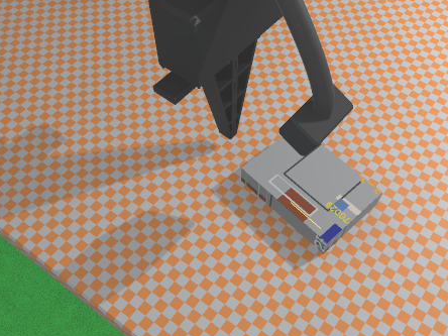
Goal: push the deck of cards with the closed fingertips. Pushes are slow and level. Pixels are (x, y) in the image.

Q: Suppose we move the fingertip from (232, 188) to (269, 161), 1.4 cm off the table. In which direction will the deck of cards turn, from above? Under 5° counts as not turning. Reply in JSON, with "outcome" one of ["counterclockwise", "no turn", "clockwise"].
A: {"outcome": "clockwise"}

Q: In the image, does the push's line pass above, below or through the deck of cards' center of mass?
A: Above it

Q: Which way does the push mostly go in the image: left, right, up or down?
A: right
